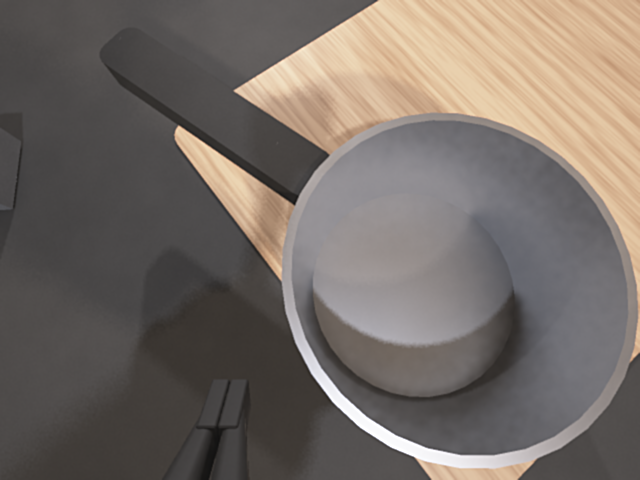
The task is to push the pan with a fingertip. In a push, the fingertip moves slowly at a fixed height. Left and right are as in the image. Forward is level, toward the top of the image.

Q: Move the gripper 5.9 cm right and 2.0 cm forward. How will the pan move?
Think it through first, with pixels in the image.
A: The push goes from (232, 393) to (394, 334).
In the image, it goes mostly right.
The center of mass is at (412, 272). Projected to the push's height, it's at (429, 262).
The push's line passes below the center of mass.
Pushing right, below the center of mass, turns it counterclockwise.
Answer: It slides, and turns counterclockwise by about 15° (seen from above).

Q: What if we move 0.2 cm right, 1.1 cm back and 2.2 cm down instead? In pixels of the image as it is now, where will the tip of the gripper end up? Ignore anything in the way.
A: (246, 412)

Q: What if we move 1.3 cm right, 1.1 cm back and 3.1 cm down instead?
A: (277, 409)

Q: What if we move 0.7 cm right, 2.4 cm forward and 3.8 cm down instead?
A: (266, 325)

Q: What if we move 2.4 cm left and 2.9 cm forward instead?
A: (174, 311)
